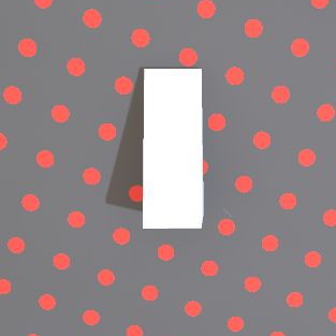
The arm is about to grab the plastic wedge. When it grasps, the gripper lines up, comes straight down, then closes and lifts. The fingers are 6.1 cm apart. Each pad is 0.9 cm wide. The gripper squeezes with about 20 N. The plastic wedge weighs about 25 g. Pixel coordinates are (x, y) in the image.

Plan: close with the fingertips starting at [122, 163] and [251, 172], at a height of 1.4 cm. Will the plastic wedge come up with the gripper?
Yes.
